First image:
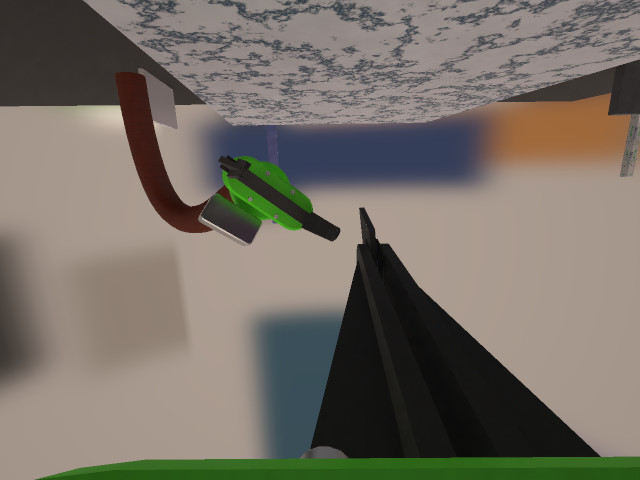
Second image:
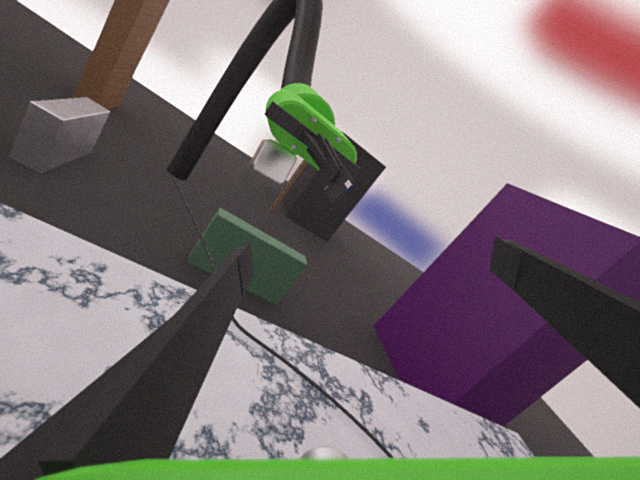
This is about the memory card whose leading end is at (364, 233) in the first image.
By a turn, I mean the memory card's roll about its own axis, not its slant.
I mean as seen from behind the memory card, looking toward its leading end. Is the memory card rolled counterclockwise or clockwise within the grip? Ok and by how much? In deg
counterclockwise, 6 degrees
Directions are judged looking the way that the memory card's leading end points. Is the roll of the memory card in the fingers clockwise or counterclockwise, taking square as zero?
counterclockwise
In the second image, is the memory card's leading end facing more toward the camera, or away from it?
toward
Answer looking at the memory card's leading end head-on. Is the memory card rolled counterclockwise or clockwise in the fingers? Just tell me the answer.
clockwise
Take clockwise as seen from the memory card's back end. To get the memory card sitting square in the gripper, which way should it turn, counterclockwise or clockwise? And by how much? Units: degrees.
clockwise, 6 degrees
